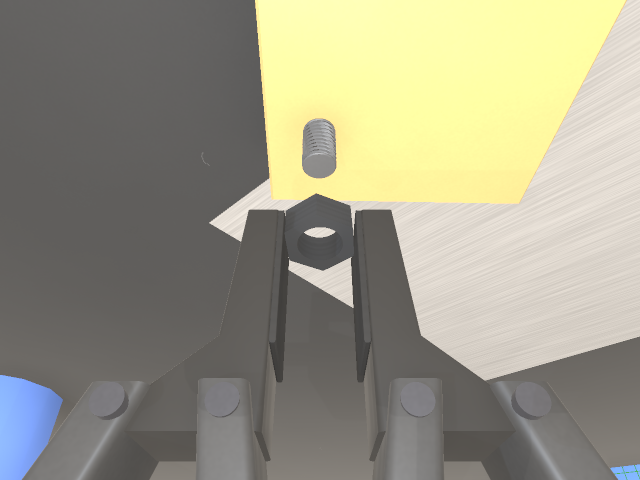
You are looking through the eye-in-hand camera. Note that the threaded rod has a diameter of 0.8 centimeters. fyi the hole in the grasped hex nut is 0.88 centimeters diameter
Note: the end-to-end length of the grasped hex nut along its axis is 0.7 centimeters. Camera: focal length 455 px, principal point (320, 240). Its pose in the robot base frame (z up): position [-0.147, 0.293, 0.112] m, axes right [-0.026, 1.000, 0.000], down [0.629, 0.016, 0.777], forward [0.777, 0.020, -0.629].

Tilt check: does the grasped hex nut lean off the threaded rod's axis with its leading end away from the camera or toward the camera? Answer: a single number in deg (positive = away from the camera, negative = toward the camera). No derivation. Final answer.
+8.2

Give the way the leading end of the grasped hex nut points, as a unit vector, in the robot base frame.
[0.14, -0.01, -0.99]

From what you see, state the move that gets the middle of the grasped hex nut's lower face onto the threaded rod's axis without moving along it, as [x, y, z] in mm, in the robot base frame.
[0.0, -0.1, 0.0]
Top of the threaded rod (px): (319, 166)
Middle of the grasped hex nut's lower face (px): (319, 221)
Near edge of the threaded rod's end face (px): (319, 153)
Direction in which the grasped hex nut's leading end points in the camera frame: [-0.02, -0.68, 0.73]
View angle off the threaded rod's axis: 41.9°
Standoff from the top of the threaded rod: 16.4 mm
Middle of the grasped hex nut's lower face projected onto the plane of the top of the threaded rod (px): (319, 166)
